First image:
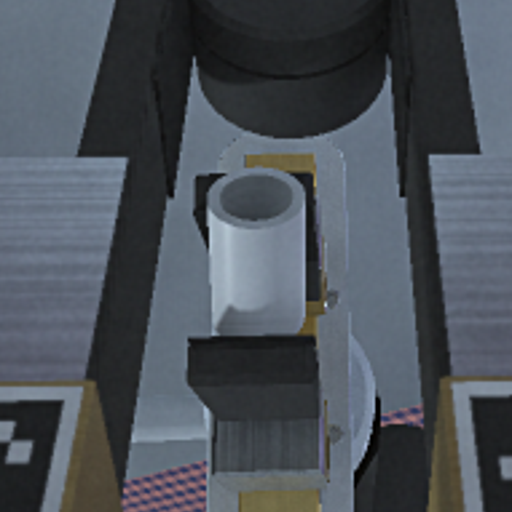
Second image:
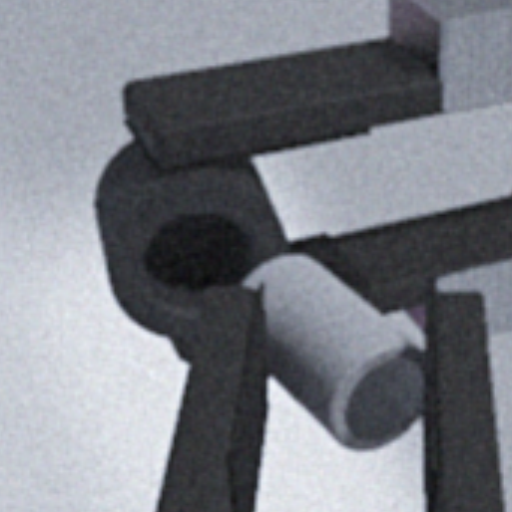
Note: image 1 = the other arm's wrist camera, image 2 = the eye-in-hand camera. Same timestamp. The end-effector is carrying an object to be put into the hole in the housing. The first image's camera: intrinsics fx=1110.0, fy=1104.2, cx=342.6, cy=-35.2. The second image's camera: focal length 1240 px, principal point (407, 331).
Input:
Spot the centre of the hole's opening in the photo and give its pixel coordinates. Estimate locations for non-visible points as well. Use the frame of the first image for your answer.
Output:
(292, 62)

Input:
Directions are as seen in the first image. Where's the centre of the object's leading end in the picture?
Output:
(256, 196)

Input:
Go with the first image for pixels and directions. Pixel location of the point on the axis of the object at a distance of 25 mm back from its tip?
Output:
(258, 303)

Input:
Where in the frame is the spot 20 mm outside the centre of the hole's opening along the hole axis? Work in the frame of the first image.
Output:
(295, 135)

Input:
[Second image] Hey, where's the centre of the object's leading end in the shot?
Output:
(280, 307)

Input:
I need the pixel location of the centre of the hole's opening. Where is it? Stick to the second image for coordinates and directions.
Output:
(200, 265)

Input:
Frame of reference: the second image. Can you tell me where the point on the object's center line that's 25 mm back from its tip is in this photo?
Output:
(371, 389)

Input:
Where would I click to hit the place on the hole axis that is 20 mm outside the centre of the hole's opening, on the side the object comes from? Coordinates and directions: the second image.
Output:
(221, 330)

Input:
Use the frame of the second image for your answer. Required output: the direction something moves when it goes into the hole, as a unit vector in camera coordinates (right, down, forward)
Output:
[-0.29, -0.55, 0.79]

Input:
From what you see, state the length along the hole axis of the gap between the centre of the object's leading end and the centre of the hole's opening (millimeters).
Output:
26.6 mm

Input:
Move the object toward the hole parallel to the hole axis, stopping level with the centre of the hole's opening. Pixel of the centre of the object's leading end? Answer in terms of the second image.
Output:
(247, 223)

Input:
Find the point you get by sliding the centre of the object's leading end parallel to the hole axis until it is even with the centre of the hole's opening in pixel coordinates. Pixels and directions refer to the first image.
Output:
(248, 102)

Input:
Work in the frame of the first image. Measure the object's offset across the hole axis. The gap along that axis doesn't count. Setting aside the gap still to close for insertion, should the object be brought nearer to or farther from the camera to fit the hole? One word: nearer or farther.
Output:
farther

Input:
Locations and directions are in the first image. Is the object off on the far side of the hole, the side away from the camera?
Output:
No

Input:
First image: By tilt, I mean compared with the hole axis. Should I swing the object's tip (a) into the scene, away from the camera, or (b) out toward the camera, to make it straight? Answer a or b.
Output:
b

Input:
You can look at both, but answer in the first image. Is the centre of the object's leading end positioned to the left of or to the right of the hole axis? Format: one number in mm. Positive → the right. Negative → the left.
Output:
-7.5

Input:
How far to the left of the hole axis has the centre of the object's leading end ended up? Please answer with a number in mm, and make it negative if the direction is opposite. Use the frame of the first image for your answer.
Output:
7.5

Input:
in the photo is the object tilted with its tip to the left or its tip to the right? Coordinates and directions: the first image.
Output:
right

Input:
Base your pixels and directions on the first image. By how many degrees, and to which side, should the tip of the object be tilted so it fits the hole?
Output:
2° to the left

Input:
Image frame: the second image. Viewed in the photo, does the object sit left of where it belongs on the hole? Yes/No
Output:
No
